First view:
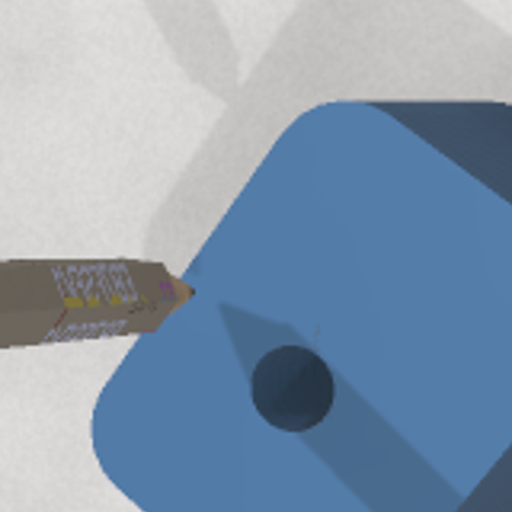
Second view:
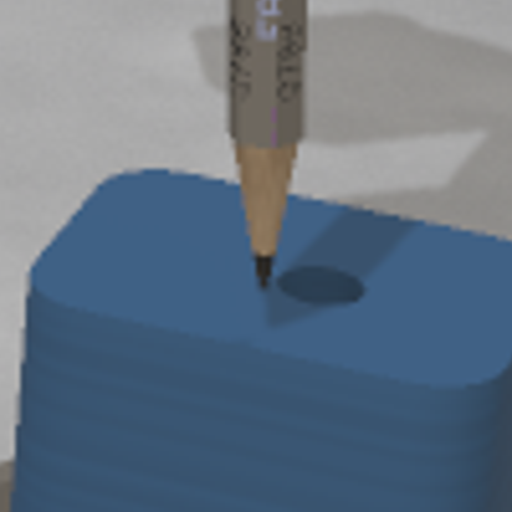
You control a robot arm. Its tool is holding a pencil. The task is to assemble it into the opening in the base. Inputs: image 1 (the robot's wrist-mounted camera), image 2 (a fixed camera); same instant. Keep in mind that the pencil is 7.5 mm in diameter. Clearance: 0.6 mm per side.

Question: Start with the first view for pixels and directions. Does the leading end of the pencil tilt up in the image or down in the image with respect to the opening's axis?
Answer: Down

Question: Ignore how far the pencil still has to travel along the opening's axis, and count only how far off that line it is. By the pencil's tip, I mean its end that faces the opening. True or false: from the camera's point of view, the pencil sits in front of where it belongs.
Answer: False

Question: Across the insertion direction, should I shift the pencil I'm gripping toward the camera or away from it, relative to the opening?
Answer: I should shift it toward the camera.

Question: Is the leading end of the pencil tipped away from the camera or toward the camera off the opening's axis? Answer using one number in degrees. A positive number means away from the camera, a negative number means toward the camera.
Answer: 6

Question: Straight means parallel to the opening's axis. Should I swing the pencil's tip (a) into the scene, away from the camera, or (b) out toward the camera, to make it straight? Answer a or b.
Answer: b

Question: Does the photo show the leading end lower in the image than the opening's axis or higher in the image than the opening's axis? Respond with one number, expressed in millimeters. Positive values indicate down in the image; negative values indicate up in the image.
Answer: -11.8
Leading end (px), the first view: [192, 292]
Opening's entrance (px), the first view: [291, 388]
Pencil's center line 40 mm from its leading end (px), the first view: [42, 301]
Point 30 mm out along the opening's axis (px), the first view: [171, 426]
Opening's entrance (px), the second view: [321, 286]
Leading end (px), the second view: [263, 288]
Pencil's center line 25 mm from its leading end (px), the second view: [267, 40]
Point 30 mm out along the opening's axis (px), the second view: [353, 5]
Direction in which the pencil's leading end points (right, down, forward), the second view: [0.01, 0.95, 0.32]
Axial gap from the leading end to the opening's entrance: 4.8 mm
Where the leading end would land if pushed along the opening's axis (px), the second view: [258, 332]
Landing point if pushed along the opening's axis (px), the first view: [210, 288]

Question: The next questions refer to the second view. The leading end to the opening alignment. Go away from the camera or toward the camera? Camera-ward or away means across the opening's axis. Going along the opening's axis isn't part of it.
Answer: Away
